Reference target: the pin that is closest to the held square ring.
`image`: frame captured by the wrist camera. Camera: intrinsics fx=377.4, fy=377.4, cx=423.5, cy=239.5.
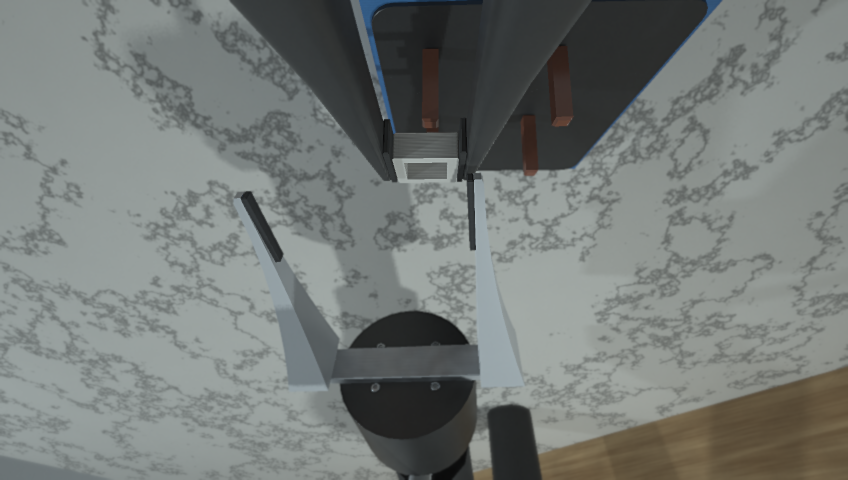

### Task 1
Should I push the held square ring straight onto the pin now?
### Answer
Yes. It's lined up and straight, so push it straight on.
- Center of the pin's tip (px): [430, 125]
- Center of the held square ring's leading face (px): [426, 147]
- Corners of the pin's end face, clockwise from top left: [424, 122], [436, 121], [436, 127], [425, 127]
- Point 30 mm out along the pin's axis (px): [430, 200]
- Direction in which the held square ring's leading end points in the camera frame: [0.01, -0.98, 0.22]
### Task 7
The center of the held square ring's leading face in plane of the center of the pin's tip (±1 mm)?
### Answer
No
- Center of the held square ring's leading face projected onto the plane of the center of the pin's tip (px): [426, 127]
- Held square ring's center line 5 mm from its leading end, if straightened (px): [426, 159]
